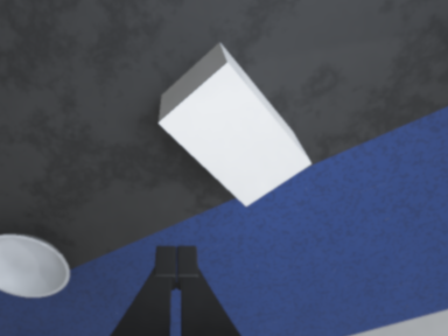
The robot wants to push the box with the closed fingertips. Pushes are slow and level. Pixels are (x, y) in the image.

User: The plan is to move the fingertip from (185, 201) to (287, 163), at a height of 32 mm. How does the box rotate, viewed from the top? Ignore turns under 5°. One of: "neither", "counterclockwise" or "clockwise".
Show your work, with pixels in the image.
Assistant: In the image, it goes mostly right.
The center of mass is at (233, 128). Projected to the push's height, it's at (235, 133).
The push's line passes below the center of mass.
Pushing right, below the center of mass, turns it counterclockwise.
Answer: counterclockwise
